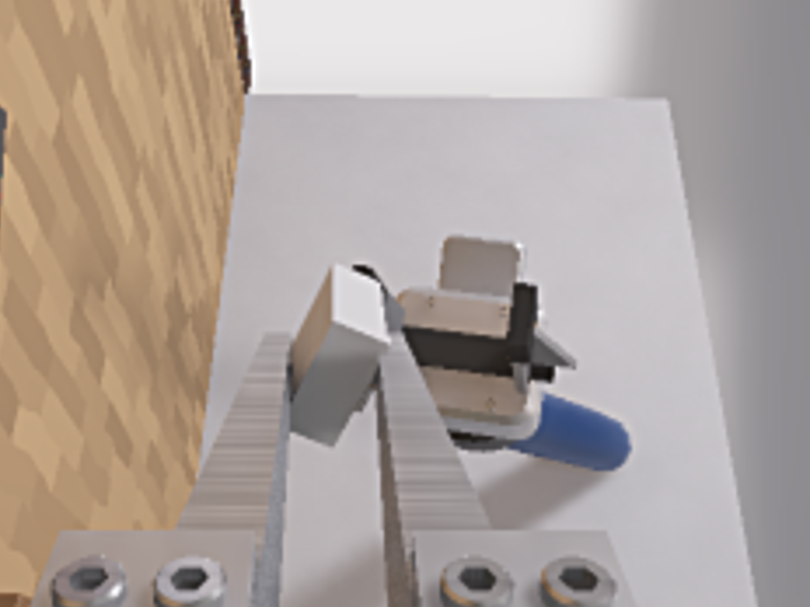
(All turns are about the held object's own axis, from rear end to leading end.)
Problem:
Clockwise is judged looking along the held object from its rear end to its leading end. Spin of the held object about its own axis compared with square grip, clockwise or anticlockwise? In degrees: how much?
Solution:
25.0° clockwise
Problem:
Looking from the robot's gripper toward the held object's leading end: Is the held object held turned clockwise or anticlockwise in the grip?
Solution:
clockwise
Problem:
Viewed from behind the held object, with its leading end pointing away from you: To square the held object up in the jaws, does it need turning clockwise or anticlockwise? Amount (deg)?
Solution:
25.0° anticlockwise
